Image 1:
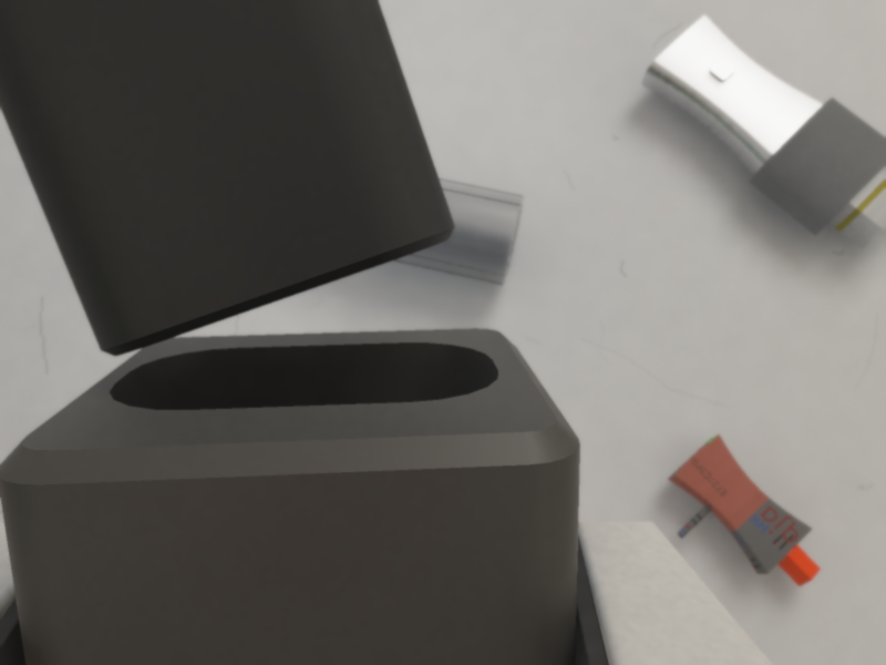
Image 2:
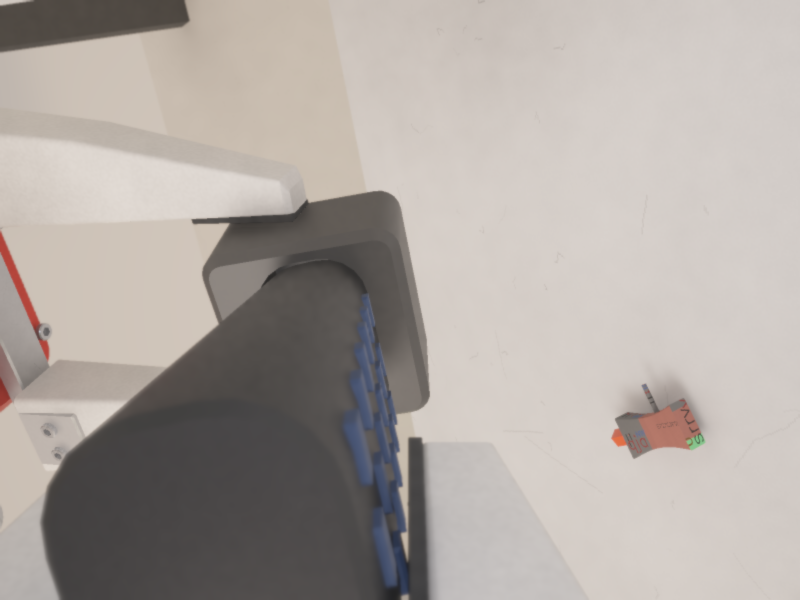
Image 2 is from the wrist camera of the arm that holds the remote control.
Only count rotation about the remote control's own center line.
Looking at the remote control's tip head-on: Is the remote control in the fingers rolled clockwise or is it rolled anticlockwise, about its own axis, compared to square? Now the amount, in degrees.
12 degrees clockwise
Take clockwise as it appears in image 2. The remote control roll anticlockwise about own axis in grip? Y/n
Yes
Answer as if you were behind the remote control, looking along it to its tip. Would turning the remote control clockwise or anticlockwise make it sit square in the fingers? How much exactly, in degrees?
12 degrees clockwise
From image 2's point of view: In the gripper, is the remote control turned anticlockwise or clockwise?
Anticlockwise
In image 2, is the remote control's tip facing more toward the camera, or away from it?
Away
